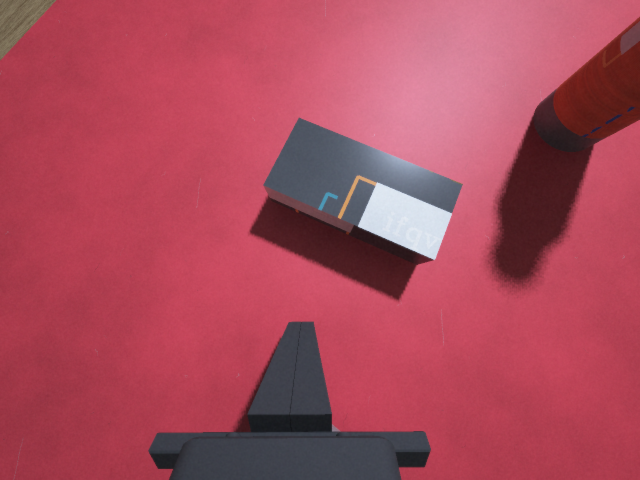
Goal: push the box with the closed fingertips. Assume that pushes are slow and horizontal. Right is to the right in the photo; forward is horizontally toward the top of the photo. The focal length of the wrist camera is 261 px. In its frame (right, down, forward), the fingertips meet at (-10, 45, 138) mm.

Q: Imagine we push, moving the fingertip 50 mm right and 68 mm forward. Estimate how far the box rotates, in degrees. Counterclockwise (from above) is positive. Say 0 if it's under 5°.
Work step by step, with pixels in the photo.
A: The push goes from (301, 325) to (389, 202).
In the photo, it goes mostly up.
The center of mass is at (359, 193).
The push's line passes right of the center of mass.
Pushing up, right of the center of mass, turns it counterclockwise.
Answer: 30
